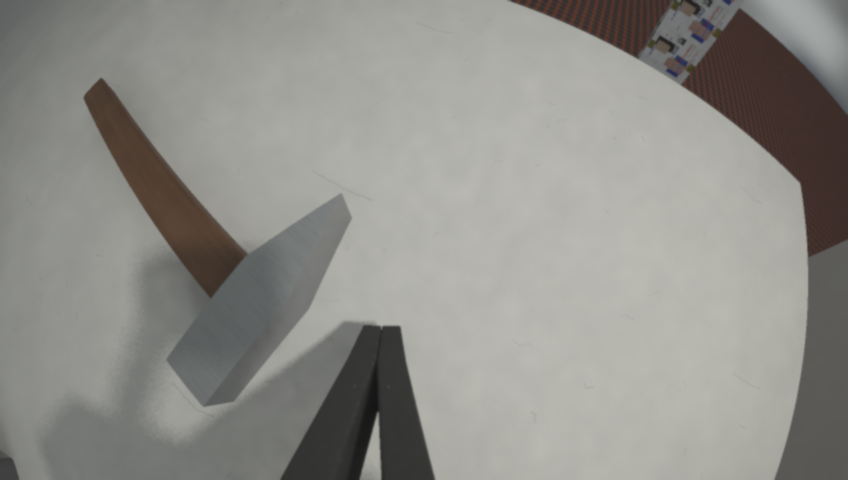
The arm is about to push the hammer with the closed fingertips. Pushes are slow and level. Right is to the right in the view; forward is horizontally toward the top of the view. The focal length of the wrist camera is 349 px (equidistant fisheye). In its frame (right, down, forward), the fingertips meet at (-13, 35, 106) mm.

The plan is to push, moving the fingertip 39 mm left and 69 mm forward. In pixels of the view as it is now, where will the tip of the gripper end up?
(292, 160)

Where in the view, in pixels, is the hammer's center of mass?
(228, 284)

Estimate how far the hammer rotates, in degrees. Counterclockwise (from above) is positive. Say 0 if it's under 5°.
30

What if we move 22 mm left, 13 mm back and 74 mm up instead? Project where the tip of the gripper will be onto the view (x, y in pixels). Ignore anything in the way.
(158, 414)
